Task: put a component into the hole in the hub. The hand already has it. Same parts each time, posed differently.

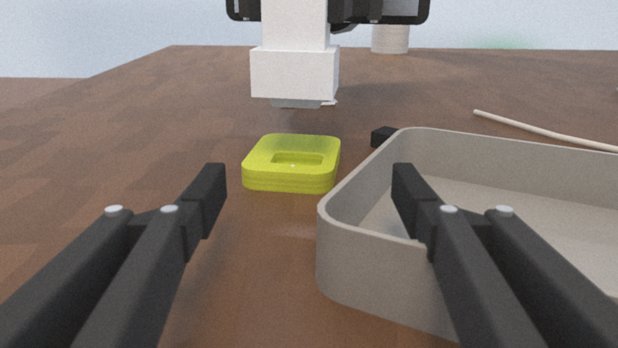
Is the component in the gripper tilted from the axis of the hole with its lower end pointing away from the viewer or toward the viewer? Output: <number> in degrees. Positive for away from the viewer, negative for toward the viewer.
0

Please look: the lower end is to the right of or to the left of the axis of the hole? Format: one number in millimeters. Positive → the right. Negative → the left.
0.0

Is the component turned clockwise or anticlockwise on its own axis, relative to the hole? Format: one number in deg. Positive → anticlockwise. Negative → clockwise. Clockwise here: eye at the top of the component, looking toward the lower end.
0
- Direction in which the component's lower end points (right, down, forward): [-0.01, 0.92, 0.38]

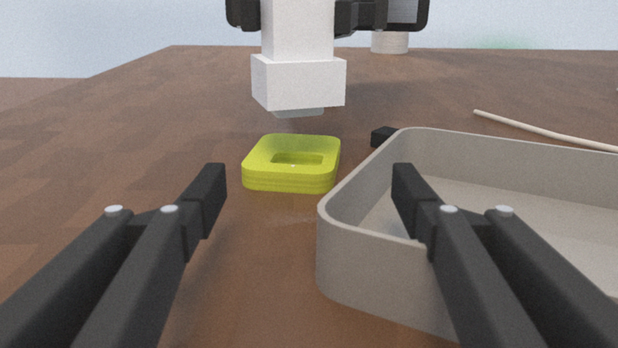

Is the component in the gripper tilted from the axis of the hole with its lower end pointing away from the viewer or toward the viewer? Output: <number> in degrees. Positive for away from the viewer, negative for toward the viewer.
0

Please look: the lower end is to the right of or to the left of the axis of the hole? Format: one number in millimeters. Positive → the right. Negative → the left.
-0.4

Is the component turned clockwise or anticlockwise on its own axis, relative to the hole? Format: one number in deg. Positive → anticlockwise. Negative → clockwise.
27
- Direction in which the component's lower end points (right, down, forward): [-0.01, 0.92, 0.38]

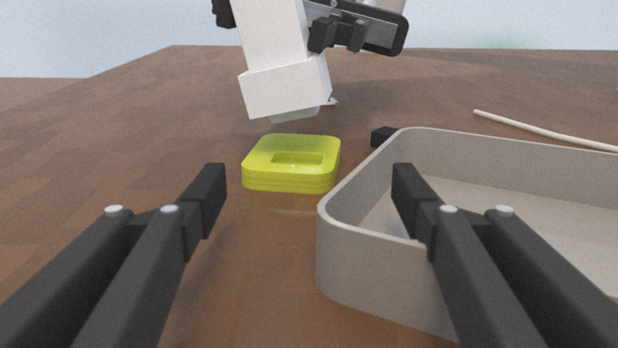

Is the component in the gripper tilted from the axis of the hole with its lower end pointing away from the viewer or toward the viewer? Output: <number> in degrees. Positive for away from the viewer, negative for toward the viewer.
-2

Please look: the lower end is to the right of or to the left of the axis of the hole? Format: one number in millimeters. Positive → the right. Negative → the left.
-0.7

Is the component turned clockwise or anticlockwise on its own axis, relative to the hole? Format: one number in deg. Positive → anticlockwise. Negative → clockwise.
0
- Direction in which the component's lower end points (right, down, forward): [0.23, 0.91, 0.34]

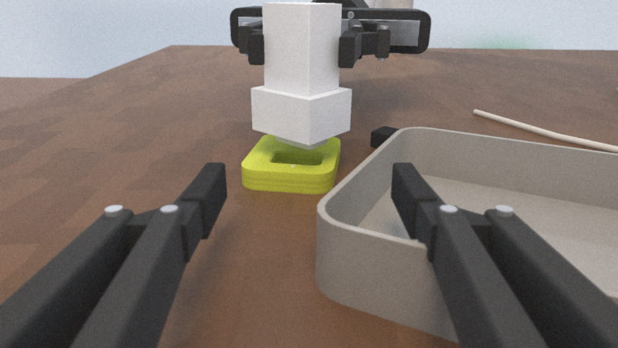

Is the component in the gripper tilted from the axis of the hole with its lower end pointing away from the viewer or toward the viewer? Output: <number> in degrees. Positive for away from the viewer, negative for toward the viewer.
0

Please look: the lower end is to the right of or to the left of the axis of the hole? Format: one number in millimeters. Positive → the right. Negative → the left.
2.1

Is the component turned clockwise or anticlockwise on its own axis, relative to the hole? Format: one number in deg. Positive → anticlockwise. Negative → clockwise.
-32
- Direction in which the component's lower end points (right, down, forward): [-0.01, 0.92, 0.38]

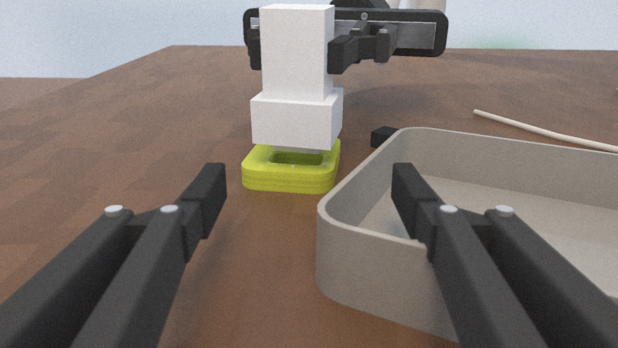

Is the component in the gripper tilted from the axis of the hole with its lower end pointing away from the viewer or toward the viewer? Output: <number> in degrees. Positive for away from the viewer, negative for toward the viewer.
3

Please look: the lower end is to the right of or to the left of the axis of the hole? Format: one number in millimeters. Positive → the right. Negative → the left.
1.3

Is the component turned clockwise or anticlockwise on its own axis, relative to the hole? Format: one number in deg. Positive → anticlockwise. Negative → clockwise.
-5
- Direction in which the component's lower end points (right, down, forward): [0.00, 0.90, 0.43]

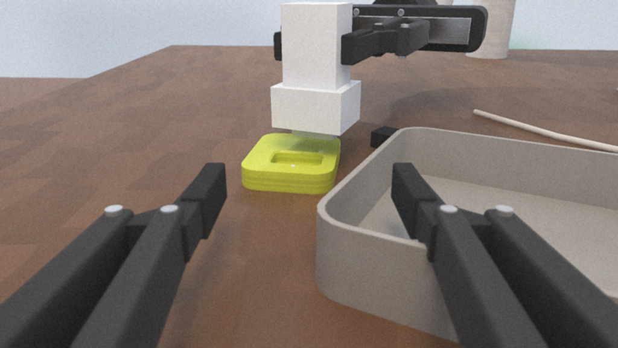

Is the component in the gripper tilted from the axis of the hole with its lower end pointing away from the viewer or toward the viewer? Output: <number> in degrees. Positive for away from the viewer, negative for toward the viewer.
1

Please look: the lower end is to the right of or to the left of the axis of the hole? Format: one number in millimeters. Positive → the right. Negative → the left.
10.9

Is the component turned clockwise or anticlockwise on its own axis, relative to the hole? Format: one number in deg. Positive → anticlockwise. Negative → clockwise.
-15
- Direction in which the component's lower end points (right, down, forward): [0.01, 0.92, 0.40]

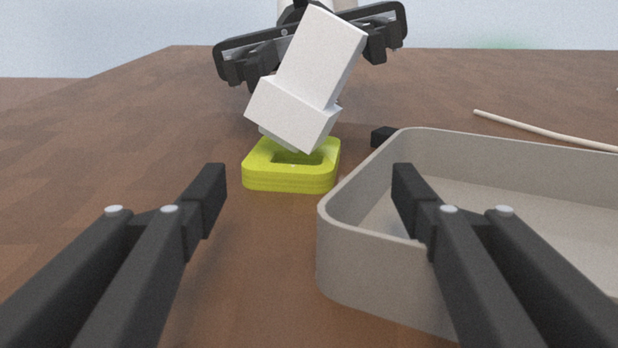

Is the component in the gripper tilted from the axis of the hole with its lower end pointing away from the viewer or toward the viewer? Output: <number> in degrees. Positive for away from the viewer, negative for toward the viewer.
3

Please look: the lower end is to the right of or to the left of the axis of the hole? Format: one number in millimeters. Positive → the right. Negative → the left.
-8.6

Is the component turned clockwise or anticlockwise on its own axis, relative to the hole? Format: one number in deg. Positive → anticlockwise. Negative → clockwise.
-9
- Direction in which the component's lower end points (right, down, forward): [-0.45, 0.81, 0.37]
